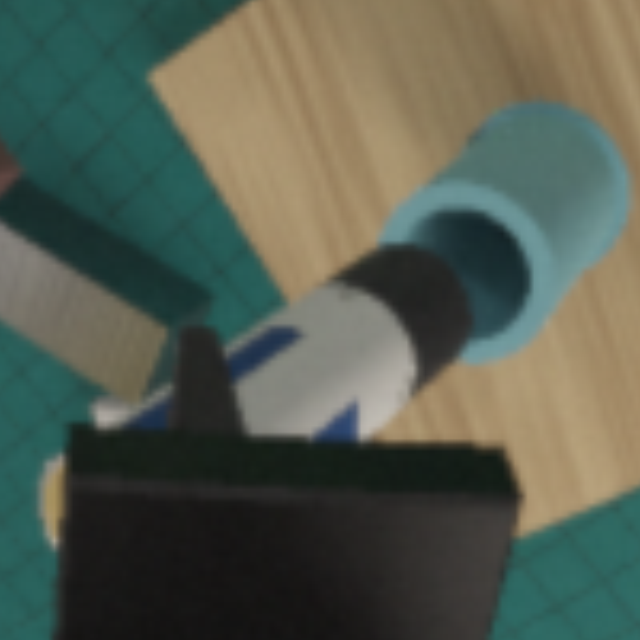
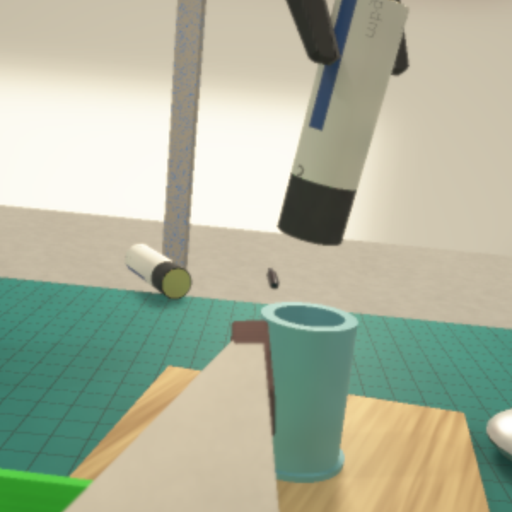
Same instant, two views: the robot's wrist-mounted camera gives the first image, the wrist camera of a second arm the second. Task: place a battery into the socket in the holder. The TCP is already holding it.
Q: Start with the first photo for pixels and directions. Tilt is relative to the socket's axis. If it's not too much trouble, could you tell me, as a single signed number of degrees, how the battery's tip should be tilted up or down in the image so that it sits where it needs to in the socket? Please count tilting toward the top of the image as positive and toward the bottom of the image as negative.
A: -3.8°
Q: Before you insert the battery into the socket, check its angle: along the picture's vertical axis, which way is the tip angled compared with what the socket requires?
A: Up
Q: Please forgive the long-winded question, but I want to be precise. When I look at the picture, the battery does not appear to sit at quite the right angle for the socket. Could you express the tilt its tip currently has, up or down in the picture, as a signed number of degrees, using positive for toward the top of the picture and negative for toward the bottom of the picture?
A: +3.8°
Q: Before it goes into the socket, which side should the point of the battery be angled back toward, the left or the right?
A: It should be angled back toward the left.
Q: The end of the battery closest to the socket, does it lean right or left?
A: It leans right.
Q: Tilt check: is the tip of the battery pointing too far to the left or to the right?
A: right
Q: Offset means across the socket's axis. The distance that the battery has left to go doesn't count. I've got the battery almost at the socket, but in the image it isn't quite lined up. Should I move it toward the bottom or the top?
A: bottom
